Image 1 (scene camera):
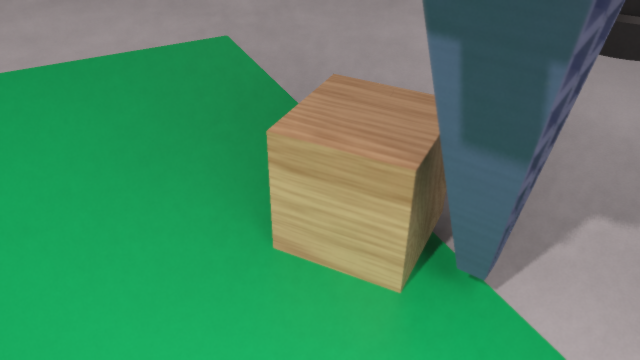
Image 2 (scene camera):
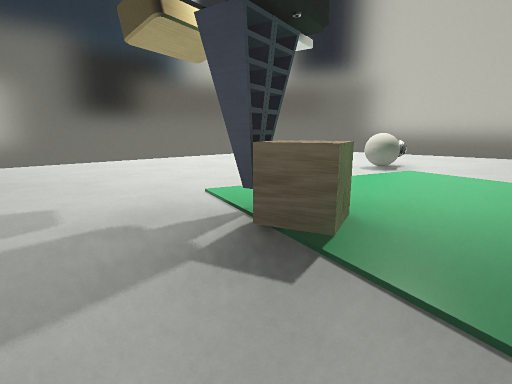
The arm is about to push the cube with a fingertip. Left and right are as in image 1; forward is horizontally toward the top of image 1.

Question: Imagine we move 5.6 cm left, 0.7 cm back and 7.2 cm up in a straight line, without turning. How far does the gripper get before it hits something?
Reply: About 2.5 cm
